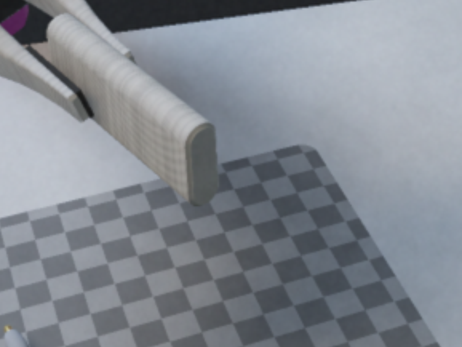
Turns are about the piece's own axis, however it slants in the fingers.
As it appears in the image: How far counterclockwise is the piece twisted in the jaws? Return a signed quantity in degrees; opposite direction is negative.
-17
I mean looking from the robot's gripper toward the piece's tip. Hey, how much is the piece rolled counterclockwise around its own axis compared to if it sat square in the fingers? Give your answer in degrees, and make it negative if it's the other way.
17
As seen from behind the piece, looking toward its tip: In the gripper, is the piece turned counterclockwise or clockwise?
Counterclockwise
